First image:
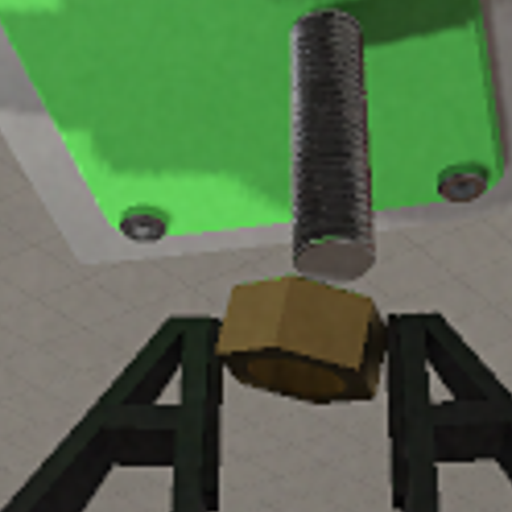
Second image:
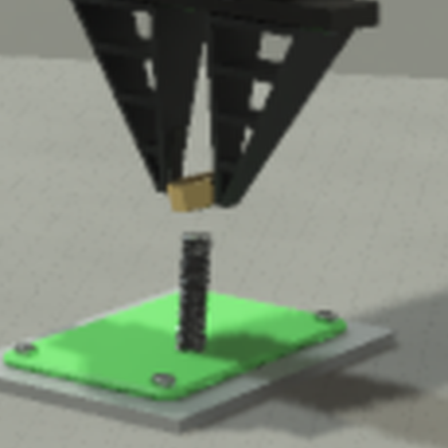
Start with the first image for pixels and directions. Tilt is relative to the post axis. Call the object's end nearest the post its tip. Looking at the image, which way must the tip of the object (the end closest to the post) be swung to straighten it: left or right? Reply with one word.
left

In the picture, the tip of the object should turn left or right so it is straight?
left

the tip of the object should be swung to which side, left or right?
left

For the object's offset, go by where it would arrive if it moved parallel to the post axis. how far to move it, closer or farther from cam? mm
farther, 3.3 mm

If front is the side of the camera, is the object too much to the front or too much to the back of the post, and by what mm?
Too much to the front, 3.3 mm.

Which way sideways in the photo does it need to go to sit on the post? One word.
right

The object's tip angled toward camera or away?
toward

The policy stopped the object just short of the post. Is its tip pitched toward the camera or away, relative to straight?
Its tip is pitched toward the camera.

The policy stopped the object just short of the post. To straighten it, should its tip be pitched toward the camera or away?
Its tip should be pitched away from the camera.
